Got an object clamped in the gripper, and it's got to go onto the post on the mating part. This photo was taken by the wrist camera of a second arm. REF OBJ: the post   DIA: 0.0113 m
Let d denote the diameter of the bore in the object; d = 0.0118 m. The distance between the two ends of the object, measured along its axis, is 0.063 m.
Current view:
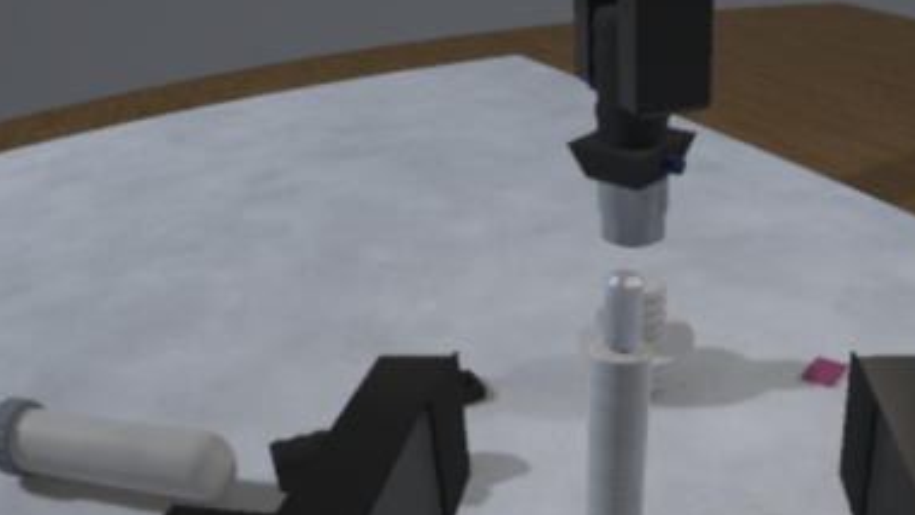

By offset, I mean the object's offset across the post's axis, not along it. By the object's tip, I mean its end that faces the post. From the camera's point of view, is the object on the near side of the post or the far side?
The near side.
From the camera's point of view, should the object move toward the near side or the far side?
Toward the far side.
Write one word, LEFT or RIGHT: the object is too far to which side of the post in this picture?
RIGHT
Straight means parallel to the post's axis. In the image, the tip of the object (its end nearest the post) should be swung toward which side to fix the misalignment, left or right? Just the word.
left
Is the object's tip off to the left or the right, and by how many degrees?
The right, 3°
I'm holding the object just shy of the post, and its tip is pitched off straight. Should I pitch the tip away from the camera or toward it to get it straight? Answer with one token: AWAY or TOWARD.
TOWARD
